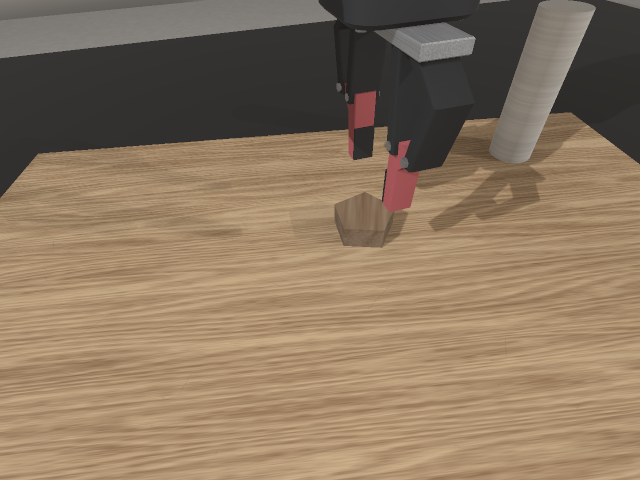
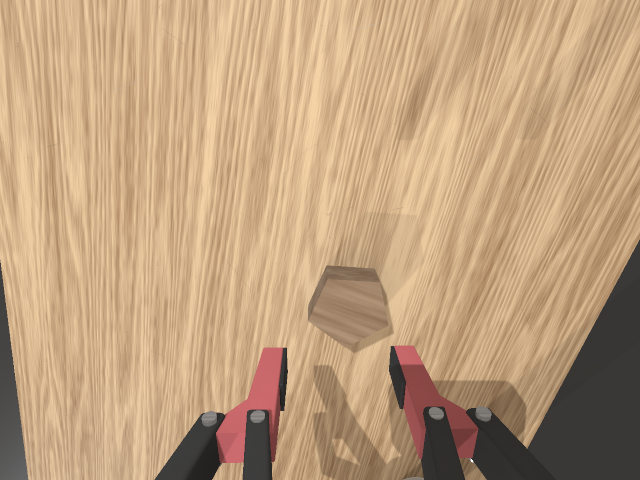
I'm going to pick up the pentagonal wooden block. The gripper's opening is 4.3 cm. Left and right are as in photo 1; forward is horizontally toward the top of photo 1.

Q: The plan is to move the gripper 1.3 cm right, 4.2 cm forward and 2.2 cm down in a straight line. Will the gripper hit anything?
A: No
